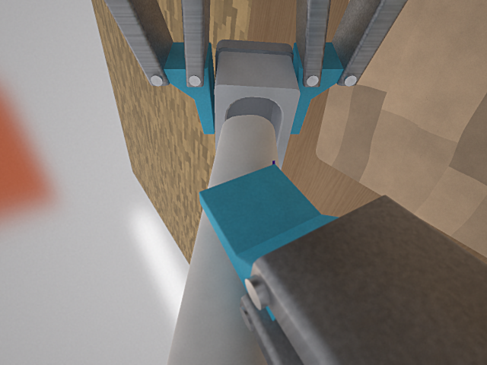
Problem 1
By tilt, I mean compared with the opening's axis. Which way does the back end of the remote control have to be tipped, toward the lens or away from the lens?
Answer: Toward the lens
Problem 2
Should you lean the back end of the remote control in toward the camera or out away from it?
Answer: toward
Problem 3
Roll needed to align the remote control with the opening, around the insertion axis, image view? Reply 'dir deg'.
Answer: cw 14
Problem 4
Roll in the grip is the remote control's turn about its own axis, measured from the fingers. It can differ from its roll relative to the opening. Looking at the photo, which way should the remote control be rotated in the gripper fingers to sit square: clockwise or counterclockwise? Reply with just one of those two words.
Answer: clockwise
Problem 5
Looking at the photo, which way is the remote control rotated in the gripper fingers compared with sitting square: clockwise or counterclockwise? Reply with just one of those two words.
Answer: counterclockwise
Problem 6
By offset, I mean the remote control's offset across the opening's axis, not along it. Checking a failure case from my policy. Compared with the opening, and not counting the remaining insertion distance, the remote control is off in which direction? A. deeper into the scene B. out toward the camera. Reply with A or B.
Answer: B
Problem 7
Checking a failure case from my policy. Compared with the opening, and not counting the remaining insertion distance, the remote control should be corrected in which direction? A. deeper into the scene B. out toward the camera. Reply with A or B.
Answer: A
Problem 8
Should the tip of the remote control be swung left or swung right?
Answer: It should be swung left.
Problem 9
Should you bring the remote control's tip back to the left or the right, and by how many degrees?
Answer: The left, 7°
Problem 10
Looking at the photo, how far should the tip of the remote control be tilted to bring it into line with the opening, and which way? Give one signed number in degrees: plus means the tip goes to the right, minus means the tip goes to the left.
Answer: -7°
